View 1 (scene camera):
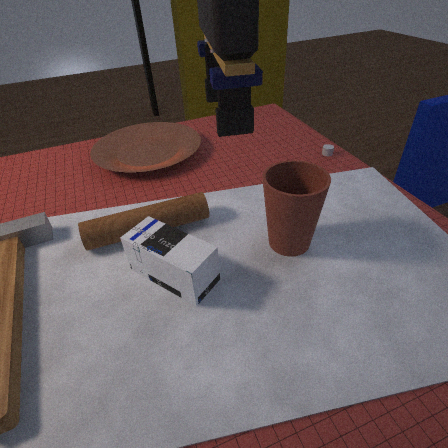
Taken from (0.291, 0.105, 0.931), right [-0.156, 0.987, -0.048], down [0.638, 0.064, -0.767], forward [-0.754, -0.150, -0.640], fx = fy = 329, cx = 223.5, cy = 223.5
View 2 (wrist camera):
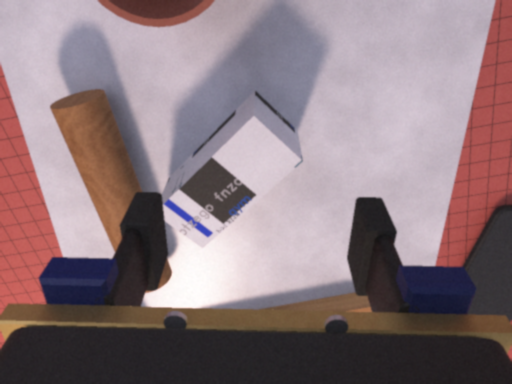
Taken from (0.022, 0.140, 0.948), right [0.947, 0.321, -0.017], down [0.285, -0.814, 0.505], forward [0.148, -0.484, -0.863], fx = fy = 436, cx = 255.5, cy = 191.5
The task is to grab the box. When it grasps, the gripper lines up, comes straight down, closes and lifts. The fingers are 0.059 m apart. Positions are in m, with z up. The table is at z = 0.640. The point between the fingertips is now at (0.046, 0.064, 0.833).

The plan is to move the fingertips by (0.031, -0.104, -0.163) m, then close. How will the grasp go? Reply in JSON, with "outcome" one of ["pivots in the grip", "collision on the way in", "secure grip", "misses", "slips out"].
{"outcome": "collision on the way in"}

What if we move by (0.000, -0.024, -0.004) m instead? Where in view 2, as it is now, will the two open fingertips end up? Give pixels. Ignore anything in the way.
(153, 270) and (320, 274)

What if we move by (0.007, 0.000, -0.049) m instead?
(204, 162) and (345, 165)

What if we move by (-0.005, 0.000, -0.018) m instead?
(163, 192) and (330, 196)
